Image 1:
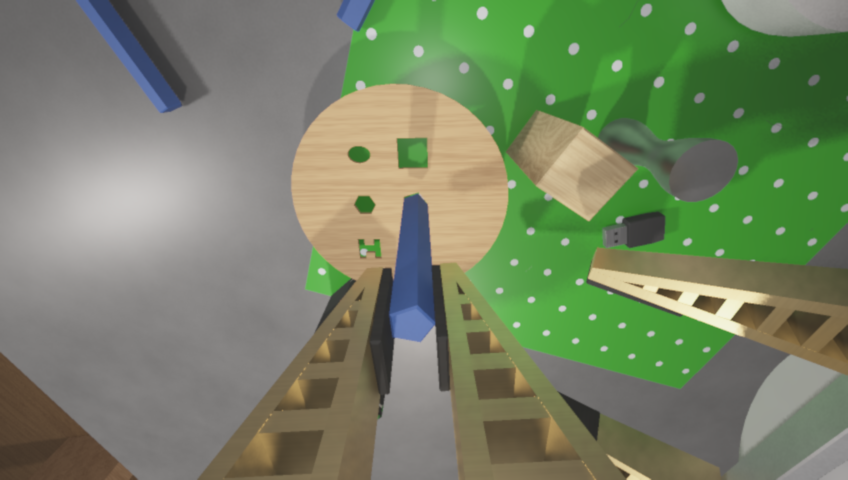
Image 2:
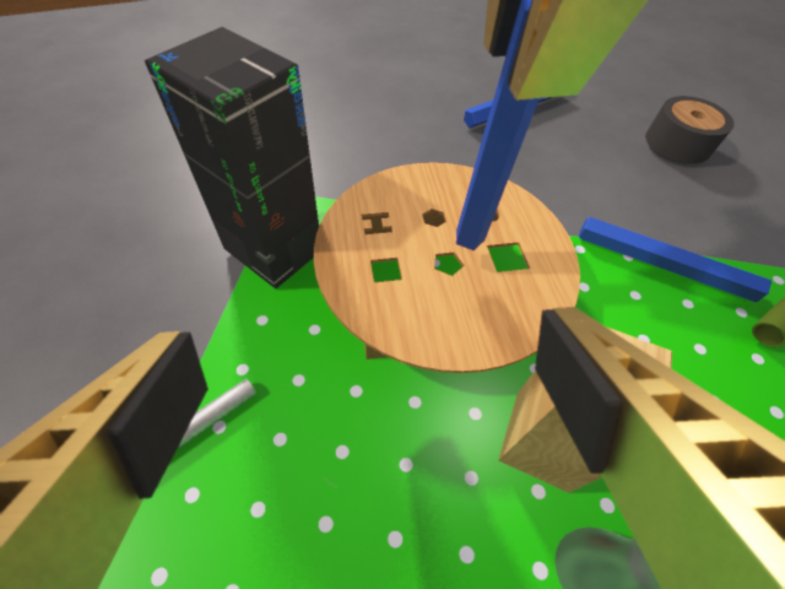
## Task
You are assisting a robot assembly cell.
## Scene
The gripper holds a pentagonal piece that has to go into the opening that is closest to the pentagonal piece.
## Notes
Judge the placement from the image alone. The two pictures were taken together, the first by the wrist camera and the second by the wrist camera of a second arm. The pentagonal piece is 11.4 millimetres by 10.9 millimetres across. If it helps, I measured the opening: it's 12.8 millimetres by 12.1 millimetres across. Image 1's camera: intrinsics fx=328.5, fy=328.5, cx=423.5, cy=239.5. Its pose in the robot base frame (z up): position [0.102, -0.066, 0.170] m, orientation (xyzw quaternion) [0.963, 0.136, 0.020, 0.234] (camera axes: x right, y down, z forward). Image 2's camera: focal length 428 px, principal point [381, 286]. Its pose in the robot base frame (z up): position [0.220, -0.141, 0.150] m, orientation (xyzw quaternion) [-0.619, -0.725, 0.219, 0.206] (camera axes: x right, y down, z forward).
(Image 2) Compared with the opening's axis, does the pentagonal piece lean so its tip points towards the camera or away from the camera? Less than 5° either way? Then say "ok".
ok

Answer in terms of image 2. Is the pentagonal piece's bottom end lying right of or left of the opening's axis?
Right

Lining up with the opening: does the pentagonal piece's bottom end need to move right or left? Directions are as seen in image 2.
Left
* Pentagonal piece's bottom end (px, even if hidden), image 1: [414, 205]
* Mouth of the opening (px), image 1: [414, 204]
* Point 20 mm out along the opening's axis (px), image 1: [412, 220]
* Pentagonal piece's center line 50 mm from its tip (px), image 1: [413, 260]
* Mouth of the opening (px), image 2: [448, 263]
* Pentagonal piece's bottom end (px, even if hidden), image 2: [468, 239]
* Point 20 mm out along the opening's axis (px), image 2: [456, 229]
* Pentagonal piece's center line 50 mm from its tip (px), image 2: [506, 125]
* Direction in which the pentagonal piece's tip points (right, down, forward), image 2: [-0.04, 0.54, 0.84]
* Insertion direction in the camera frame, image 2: [-0.03, 0.57, 0.82]
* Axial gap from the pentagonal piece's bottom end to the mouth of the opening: 14.9 mm
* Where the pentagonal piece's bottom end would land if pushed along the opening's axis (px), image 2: [461, 264]
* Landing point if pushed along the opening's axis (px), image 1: [416, 194]
